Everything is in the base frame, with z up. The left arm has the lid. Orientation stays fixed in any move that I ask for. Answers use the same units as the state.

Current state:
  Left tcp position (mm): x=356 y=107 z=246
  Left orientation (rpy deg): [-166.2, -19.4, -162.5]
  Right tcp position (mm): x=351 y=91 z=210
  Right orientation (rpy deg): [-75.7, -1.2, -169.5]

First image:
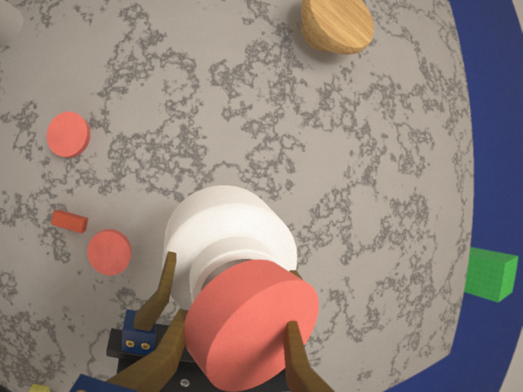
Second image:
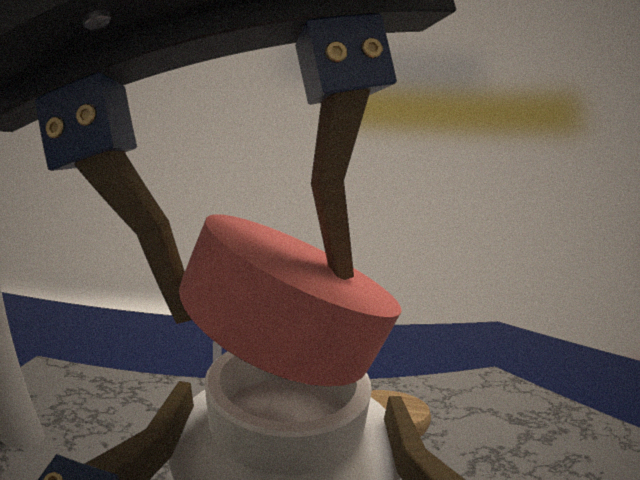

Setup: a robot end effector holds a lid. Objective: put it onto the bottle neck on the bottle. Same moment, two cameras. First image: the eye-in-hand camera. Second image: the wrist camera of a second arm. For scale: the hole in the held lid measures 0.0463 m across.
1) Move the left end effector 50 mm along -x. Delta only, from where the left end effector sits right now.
x=-50 y=0 z=0
